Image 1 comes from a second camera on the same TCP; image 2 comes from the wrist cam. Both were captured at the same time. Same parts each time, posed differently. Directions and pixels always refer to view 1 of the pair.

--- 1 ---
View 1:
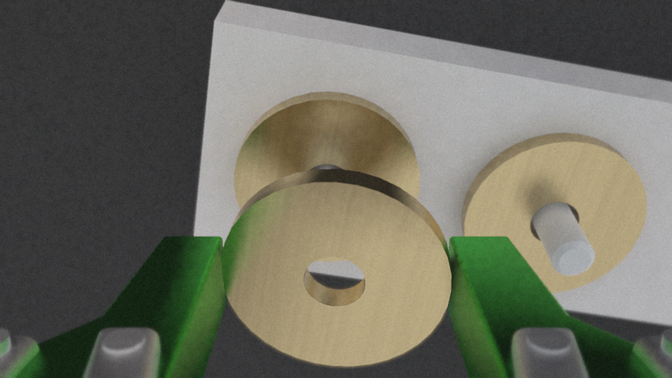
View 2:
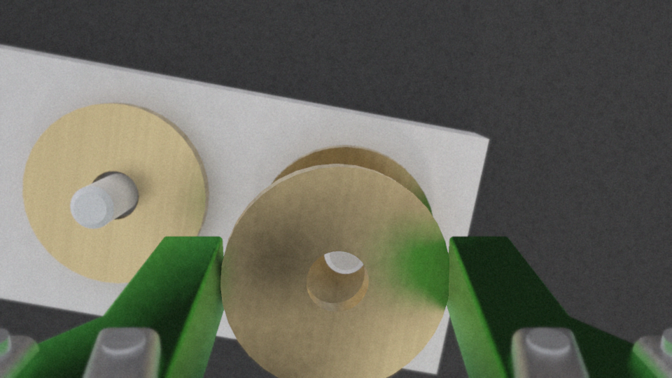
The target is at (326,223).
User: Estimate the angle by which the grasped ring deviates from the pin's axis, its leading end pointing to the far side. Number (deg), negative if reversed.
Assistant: -1
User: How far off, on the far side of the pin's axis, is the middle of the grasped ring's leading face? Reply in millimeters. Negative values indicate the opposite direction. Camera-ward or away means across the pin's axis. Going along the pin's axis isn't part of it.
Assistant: +0.1
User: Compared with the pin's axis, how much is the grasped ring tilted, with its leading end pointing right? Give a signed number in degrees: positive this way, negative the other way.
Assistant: +6
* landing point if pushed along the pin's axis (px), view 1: (337,223)

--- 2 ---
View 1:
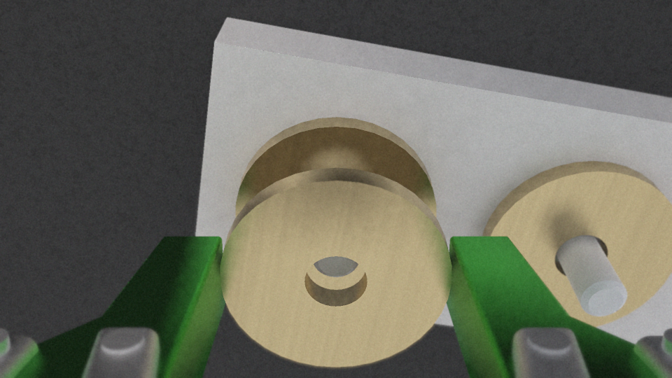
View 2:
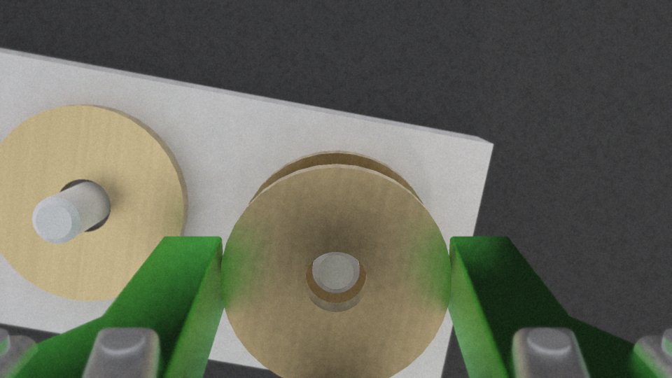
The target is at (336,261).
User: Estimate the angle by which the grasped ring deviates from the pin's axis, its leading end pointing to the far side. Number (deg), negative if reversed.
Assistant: 0
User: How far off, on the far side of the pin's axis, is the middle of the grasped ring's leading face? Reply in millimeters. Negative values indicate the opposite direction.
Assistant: 0.0
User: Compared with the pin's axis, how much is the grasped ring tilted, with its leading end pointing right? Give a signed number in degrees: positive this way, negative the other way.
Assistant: 0
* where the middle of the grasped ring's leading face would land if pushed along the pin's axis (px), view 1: (336,261)

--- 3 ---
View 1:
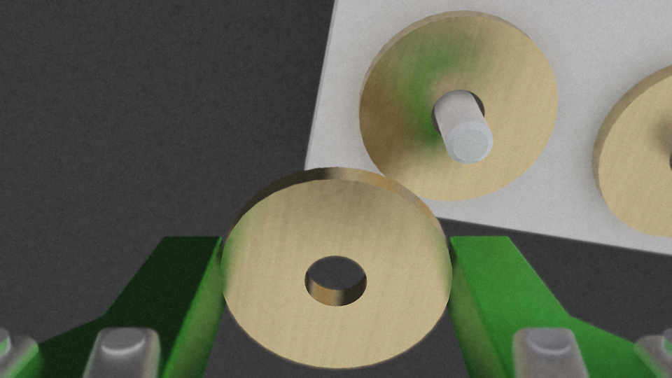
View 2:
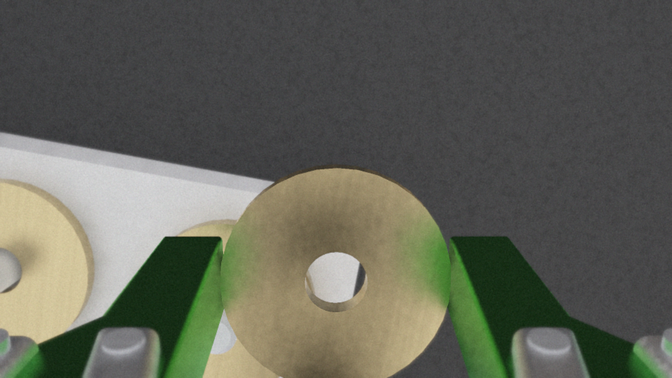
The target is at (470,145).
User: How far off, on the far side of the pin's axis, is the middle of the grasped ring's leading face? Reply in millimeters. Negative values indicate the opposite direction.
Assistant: +11.4
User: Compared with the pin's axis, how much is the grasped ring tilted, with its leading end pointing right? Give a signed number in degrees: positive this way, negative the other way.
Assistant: +1
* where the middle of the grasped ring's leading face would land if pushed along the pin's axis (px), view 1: (336,227)

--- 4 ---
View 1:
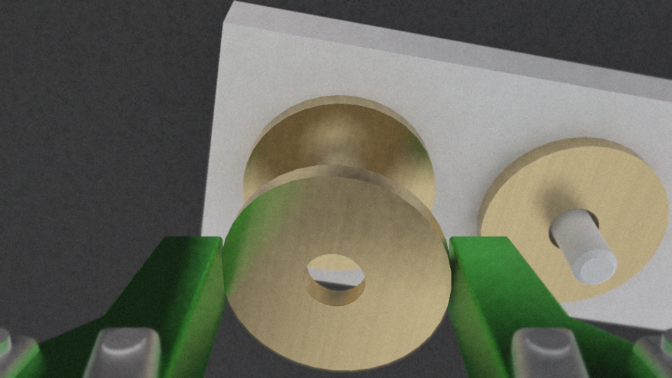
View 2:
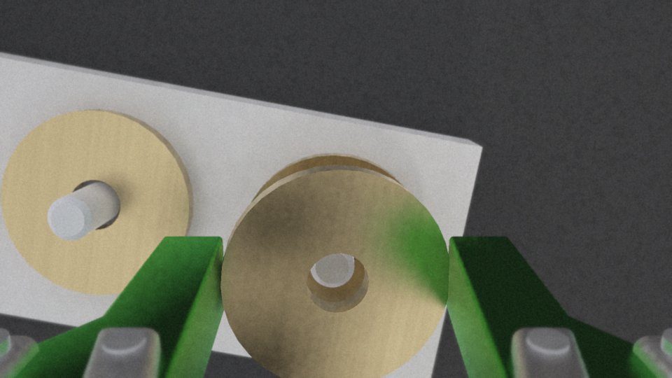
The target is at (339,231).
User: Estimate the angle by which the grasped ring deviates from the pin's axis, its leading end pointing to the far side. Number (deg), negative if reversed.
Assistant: +3
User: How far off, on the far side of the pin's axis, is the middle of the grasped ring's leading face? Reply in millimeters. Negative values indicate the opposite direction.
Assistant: +1.3
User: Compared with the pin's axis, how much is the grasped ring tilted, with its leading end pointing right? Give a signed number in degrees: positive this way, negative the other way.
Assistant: +7
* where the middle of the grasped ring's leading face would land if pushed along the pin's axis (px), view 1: (336,238)
